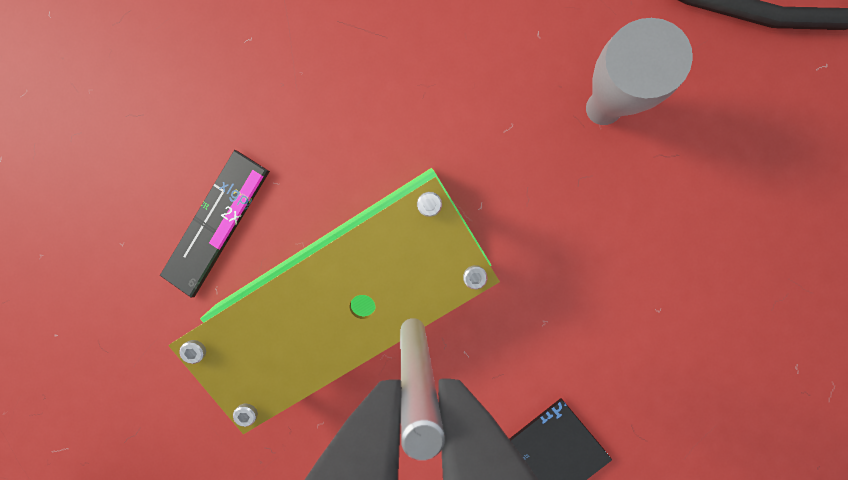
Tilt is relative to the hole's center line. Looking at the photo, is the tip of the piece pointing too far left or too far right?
It's pointing too far left.

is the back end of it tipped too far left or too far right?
right

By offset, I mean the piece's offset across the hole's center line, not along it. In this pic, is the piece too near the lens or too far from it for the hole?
Too near

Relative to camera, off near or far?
Near

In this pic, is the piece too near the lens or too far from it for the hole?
Too near

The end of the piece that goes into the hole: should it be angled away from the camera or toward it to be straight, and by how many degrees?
Toward the camera, 5°

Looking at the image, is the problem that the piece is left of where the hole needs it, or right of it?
It's right of it.

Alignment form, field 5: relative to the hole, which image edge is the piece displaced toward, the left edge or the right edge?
Right edge
